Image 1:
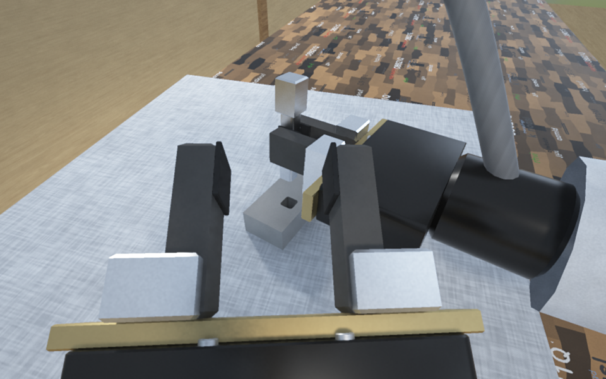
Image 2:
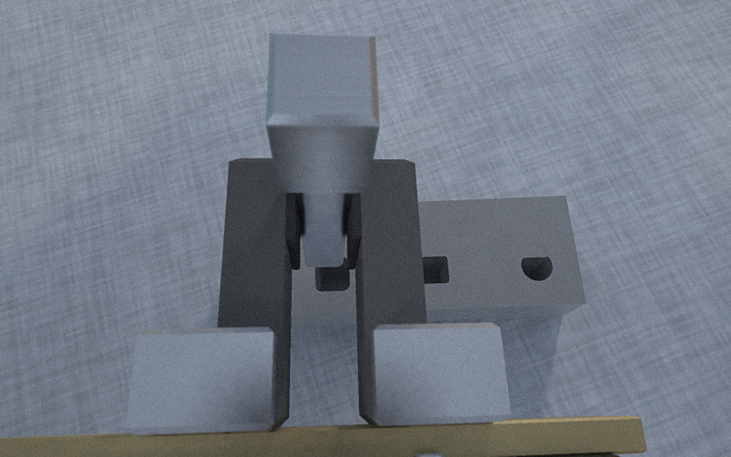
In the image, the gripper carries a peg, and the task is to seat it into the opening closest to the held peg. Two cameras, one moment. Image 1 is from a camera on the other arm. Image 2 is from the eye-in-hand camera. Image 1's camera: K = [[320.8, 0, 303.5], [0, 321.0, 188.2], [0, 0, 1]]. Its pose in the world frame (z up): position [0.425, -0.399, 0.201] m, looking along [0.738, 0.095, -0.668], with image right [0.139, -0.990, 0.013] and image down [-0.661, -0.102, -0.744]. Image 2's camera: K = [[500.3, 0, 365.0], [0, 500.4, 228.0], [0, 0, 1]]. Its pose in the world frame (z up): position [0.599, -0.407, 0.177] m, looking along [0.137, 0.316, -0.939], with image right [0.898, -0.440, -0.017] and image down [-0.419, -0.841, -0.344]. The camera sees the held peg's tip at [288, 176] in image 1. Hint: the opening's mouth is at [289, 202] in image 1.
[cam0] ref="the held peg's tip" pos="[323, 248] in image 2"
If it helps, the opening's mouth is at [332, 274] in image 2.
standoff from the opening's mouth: 27 mm
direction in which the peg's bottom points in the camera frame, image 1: [-0.06, 0.80, 0.60]
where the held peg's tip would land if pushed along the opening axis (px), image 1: [289, 202]

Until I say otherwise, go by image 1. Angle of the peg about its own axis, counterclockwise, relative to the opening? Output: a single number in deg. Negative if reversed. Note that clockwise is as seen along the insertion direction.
0

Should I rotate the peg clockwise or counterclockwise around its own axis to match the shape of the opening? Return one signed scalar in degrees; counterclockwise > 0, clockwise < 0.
0
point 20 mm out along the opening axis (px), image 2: [326, 255]

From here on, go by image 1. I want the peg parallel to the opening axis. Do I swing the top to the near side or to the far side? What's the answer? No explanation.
near side

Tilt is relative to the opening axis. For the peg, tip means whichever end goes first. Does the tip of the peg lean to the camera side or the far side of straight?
It leans to the camera side, by 5°.
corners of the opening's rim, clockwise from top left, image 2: [314, 257], [349, 256], [350, 290], [314, 291]
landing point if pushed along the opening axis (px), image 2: [331, 274]
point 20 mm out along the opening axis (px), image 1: [288, 183]
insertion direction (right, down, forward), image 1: [-0.01, 0.74, 0.67]

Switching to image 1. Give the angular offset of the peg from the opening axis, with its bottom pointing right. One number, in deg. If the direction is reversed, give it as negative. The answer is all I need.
-3

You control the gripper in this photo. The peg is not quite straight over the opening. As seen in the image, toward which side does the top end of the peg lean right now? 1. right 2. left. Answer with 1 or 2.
1
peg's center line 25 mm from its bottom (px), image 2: [323, 213]
